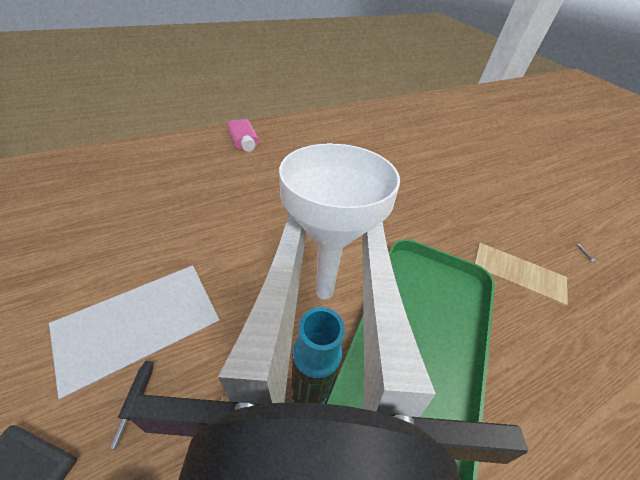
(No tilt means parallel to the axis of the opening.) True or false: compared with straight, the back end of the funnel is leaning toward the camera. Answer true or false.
false
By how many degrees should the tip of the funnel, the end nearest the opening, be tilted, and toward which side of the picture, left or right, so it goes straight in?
2° to the left
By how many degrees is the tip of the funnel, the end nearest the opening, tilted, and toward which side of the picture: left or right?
2° to the right
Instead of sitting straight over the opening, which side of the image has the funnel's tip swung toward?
Right
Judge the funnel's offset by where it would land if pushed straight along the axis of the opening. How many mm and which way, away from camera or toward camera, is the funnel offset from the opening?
17.1 mm away from the camera.
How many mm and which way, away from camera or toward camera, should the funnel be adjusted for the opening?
17.1 mm toward the camera.
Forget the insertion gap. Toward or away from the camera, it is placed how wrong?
Too far away from the camera
